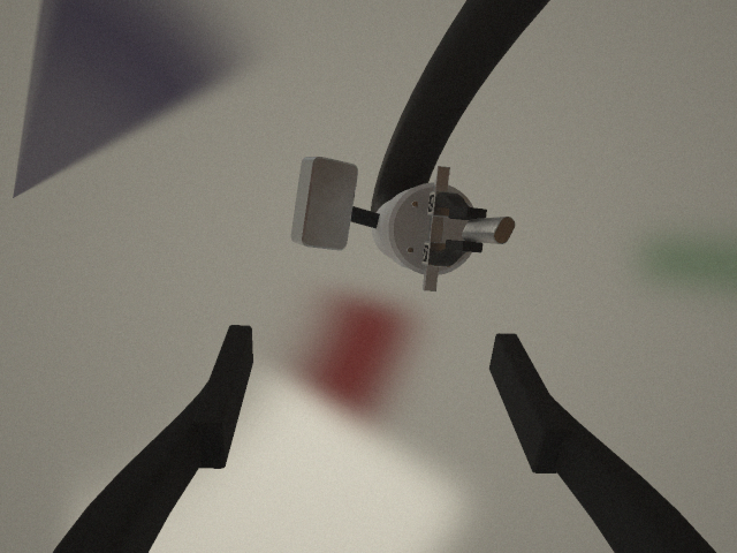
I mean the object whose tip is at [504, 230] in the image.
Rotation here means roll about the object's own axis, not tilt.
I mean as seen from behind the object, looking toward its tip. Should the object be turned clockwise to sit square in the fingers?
Yes
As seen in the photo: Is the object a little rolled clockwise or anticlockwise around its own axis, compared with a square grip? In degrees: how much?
21.4° clockwise
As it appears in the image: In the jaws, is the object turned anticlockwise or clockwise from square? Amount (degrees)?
21.4° clockwise
